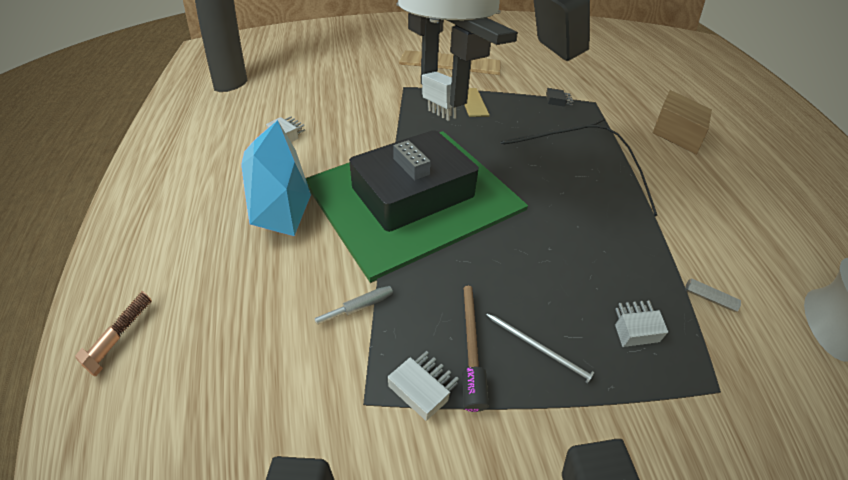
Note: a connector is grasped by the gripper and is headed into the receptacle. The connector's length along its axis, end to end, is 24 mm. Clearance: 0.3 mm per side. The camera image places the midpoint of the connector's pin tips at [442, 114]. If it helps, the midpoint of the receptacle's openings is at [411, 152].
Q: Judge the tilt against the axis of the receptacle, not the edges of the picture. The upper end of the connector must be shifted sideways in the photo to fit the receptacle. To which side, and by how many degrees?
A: Right, 4°
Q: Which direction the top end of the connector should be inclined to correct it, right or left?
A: It should be inclined to the right.
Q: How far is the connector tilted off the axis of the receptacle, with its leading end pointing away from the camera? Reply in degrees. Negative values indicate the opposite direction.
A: -8
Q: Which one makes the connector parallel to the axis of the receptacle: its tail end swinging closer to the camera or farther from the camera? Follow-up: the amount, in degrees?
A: closer, 8°
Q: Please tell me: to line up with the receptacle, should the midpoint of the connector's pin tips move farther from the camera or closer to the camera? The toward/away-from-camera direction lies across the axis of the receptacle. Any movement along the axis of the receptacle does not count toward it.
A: closer
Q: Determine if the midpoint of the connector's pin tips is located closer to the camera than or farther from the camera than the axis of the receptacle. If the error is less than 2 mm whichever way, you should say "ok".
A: farther
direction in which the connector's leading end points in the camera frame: [0.04, 0.78, 0.63]
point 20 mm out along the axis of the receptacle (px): [411, 126]
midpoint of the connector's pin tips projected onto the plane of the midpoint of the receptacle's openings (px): [440, 141]
